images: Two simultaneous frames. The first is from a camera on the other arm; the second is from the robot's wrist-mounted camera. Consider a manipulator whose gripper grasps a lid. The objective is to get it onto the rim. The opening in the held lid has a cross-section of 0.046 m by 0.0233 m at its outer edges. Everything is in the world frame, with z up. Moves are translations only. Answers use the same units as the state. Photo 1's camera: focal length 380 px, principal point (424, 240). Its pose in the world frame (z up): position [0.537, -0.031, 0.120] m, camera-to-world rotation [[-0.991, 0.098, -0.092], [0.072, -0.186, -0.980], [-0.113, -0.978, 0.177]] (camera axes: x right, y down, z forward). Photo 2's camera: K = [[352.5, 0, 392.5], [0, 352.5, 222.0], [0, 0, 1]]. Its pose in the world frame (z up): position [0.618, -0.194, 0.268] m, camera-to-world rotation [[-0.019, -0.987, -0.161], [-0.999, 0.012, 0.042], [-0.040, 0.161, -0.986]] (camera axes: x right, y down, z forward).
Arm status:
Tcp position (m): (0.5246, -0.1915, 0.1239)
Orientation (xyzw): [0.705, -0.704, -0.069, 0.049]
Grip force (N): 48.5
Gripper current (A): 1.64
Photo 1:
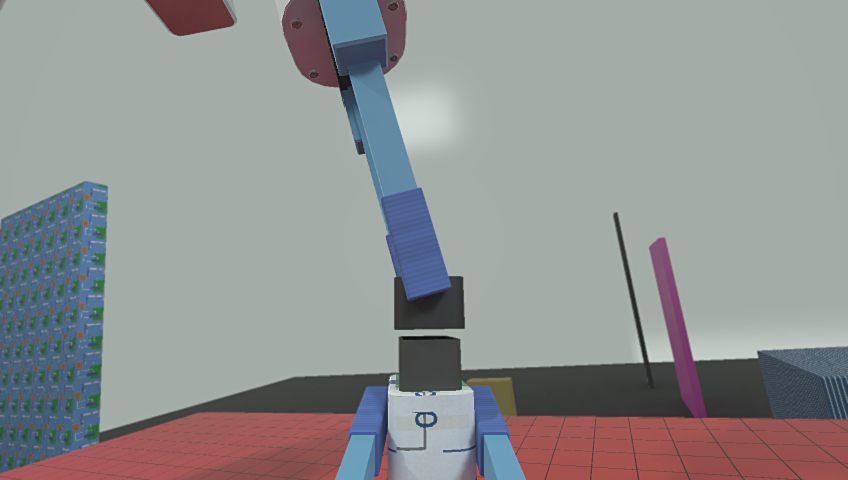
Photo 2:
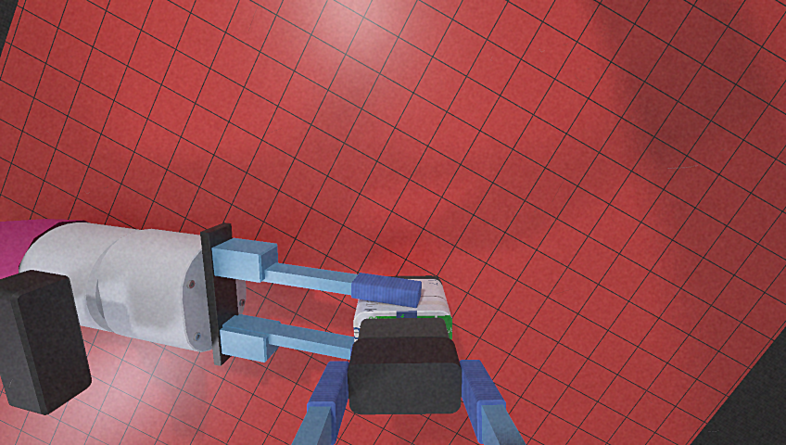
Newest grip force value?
48.5 N
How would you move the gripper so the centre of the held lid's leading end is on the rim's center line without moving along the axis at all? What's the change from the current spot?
(0.0000, 0.0000, 0.0000)
